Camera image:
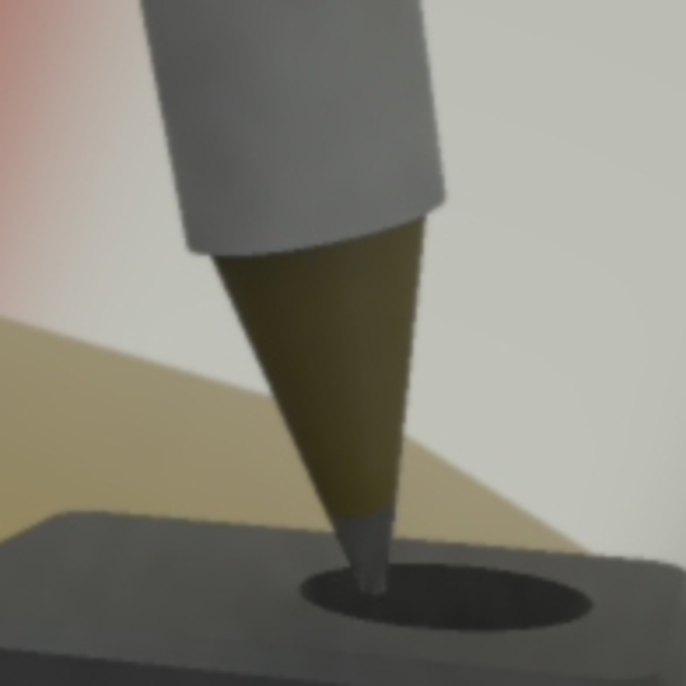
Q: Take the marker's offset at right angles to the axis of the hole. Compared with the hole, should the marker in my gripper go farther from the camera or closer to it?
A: It should go farther from the camera.

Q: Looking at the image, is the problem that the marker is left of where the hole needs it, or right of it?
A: It's left of it.

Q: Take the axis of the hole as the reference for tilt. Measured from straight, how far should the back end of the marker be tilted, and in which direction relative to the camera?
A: 7°, away from the camera

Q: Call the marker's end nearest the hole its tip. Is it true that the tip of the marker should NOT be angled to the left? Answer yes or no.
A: no
